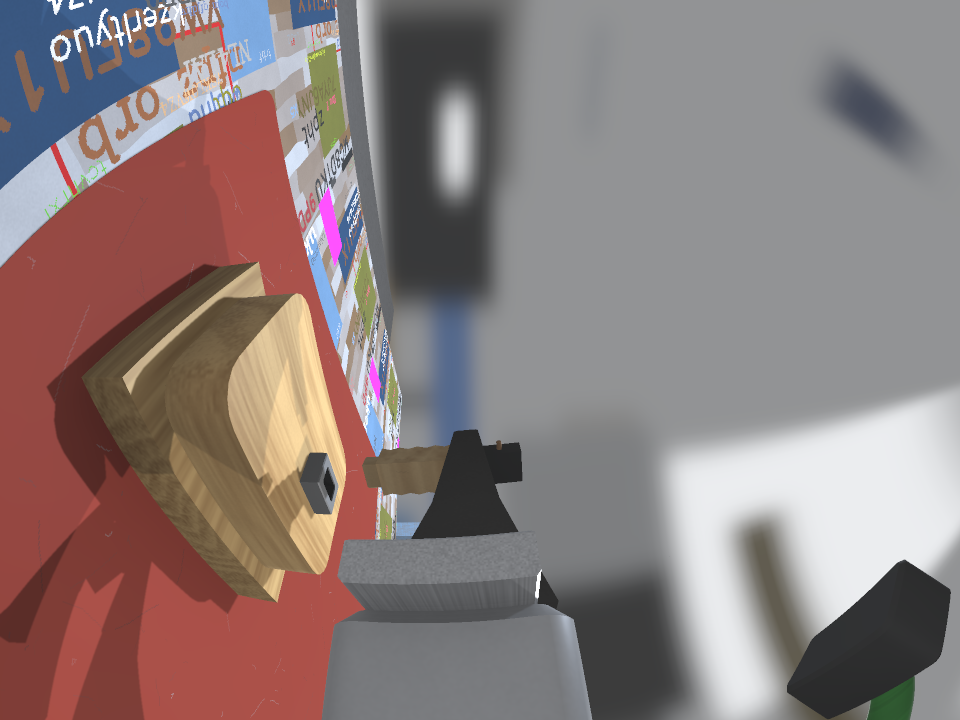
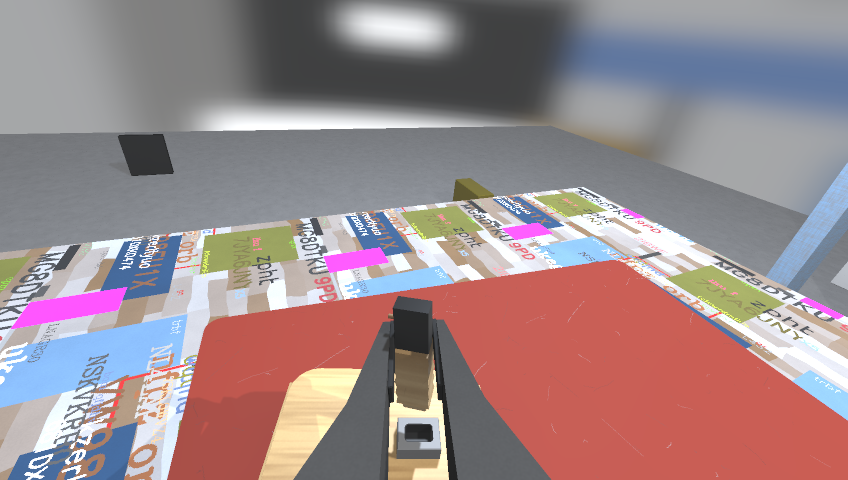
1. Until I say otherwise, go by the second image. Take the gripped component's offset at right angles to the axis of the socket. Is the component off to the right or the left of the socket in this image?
The left
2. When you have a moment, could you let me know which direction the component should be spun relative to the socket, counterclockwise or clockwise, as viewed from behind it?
Counterclockwise
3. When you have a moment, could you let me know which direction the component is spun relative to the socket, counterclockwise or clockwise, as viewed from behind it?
Clockwise
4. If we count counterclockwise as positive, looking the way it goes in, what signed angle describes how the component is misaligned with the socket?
-16°
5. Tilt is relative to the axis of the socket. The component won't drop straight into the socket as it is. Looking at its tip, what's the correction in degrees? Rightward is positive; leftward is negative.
-5°
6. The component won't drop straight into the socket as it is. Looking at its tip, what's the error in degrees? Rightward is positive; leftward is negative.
+5°
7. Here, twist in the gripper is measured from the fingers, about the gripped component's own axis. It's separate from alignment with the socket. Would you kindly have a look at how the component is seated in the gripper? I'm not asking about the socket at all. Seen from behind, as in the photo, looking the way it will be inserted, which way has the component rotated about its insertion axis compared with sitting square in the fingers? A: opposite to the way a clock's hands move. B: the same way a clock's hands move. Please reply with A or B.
B
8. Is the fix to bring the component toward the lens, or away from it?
Toward the lens, 4 mm.
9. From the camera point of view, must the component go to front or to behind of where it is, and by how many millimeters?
To front, 4 mm
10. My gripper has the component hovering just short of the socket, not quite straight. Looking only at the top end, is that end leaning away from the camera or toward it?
Toward the camera.
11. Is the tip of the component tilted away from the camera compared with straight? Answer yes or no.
yes
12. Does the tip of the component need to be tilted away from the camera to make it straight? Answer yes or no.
no
